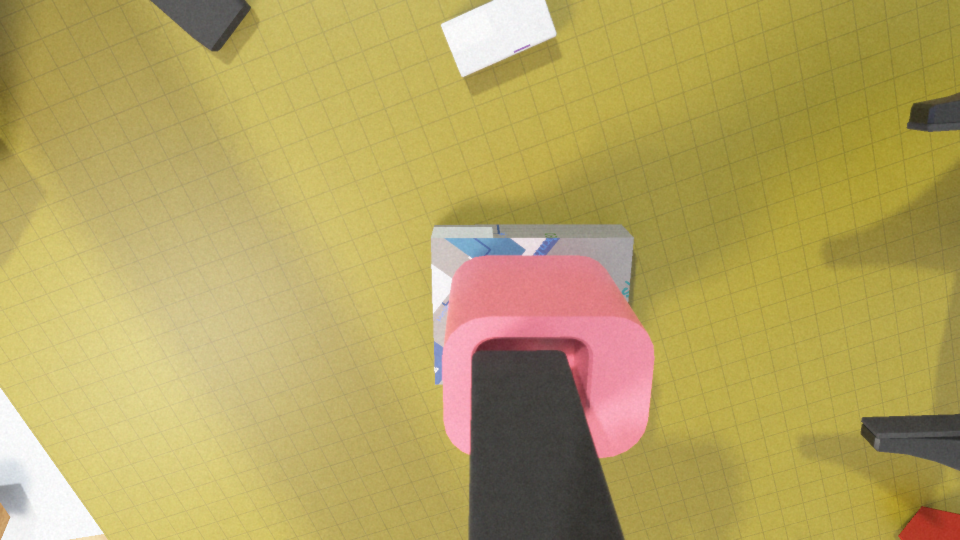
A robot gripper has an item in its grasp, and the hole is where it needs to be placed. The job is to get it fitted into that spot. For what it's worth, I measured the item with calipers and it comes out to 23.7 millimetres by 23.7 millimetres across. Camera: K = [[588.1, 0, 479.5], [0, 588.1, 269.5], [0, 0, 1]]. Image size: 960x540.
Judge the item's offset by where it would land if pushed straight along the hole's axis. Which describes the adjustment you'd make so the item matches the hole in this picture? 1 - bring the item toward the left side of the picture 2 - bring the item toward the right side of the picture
2
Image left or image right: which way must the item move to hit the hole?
Image right
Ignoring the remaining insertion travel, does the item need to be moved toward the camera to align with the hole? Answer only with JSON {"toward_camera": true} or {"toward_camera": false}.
{"toward_camera": false}
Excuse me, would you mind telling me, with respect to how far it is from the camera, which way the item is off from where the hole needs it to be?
Too near the camera
